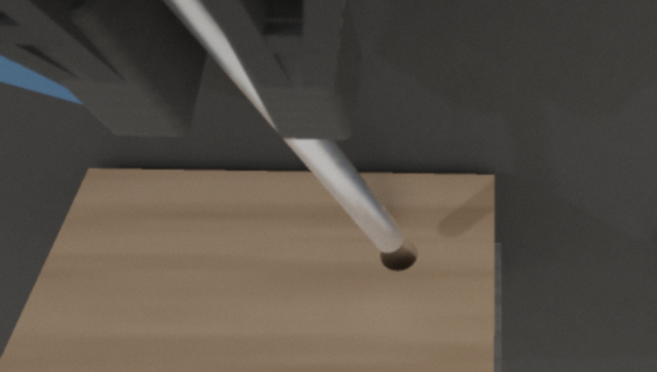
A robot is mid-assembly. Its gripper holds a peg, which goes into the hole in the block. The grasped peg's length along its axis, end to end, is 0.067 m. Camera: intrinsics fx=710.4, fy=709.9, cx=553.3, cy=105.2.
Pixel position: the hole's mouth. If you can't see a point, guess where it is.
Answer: [399, 254]

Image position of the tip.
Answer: [391, 240]

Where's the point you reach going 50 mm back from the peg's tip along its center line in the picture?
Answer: [231, 43]

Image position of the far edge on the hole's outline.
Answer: [397, 238]

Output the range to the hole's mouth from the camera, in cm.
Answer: 13.0 cm

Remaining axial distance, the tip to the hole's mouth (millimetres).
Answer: 8 mm

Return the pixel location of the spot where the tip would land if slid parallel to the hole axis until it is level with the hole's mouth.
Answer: [394, 264]

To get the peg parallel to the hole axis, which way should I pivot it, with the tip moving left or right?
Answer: Left

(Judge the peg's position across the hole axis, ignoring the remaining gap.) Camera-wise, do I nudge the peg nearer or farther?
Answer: farther

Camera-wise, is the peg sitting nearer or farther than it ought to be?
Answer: nearer

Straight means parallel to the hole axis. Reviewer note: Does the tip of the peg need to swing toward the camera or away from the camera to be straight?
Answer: The tip needs to swing 2° toward the camera.

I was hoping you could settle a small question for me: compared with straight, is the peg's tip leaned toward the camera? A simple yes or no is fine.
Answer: No
